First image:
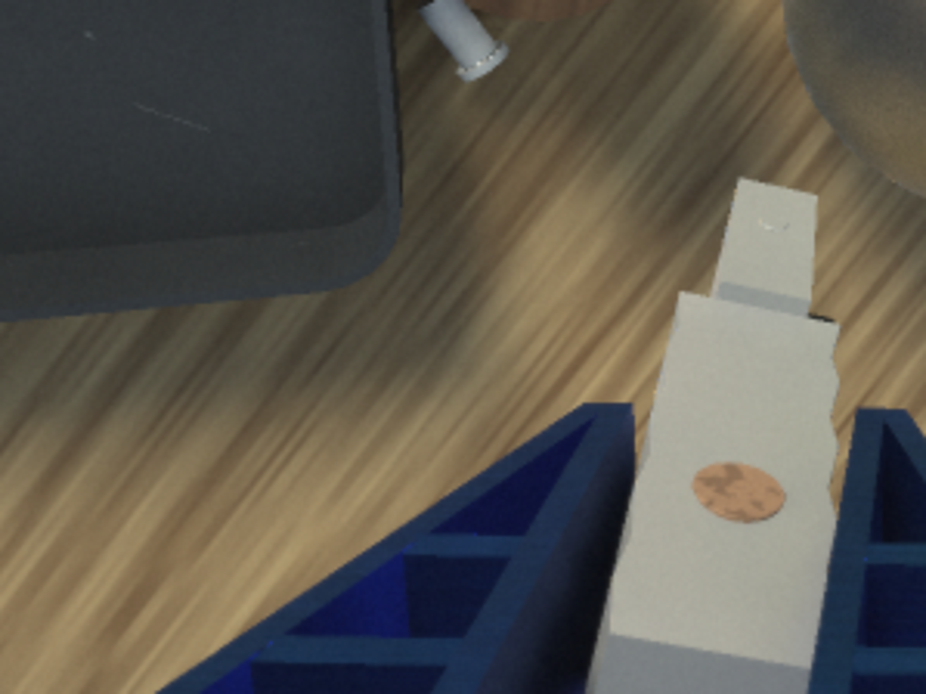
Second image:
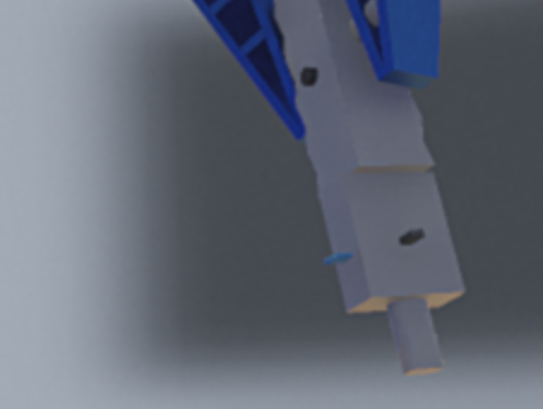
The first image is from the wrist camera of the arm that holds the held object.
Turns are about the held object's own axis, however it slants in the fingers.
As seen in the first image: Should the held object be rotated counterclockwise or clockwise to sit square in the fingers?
Counterclockwise
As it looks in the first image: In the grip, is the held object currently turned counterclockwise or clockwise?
Clockwise
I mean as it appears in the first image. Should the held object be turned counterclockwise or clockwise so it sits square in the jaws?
Counterclockwise
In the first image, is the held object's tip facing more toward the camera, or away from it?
Away
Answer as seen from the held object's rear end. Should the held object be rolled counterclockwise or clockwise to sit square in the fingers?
Counterclockwise
